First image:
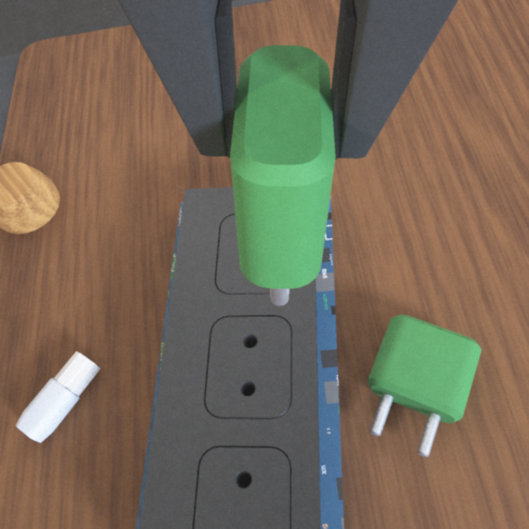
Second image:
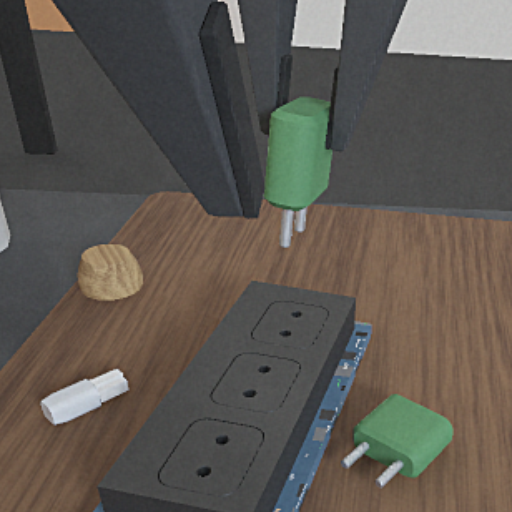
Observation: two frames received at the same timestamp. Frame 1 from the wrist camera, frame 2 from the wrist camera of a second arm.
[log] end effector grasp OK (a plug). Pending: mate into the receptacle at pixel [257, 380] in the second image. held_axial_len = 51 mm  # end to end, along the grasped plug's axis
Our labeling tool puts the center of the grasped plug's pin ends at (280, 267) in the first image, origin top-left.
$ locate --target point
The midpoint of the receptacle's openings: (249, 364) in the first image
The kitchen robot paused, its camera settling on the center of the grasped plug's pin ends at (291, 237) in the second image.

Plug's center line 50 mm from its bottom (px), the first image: (283, 100)
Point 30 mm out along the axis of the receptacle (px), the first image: (237, 335)
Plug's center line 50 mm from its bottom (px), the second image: (306, 107)
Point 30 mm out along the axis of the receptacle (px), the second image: (253, 327)
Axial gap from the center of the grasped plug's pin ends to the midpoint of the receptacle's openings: 76.1 mm
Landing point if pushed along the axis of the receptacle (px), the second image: (294, 387)
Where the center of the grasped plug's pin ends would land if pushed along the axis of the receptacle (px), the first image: (296, 364)
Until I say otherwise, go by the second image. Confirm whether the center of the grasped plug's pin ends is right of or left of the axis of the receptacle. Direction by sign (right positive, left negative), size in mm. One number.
+17.0
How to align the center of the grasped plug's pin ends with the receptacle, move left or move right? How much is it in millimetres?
Left, 17.0 mm
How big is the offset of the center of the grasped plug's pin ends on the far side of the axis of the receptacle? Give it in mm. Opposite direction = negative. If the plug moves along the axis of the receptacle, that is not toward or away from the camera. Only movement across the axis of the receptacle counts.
-6.4
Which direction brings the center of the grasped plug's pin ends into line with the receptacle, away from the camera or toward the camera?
Away
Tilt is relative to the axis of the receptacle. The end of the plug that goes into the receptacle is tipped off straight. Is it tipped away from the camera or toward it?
toward
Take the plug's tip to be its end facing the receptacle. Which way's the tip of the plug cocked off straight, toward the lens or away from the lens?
Toward
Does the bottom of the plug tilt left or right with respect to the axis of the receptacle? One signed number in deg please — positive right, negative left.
-7.1
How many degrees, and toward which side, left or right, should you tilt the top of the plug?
7.1 degrees, left
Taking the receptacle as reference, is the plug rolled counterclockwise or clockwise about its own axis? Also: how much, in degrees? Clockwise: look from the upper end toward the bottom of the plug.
Counterclockwise, 0.2 deg
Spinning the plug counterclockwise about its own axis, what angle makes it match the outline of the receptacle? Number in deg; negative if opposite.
-0.2
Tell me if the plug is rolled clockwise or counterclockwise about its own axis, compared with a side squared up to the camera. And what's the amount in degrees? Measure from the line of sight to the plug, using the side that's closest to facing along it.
Clockwise, 15.1 deg
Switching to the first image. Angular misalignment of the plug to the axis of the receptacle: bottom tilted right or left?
Left
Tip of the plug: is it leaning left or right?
Left.
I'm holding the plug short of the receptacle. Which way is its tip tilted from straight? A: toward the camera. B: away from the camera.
A
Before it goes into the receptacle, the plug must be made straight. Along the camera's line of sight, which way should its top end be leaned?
Toward the camera
